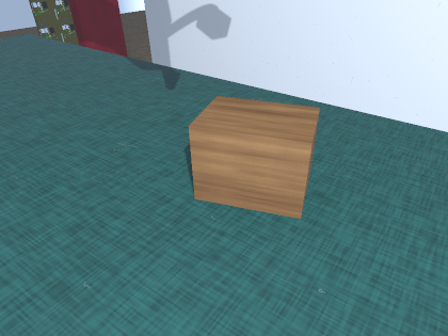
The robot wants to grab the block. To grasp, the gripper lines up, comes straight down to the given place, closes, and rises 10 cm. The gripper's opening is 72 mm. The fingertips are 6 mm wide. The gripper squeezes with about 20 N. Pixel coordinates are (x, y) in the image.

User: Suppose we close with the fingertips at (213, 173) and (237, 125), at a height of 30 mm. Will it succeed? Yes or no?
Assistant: Yes
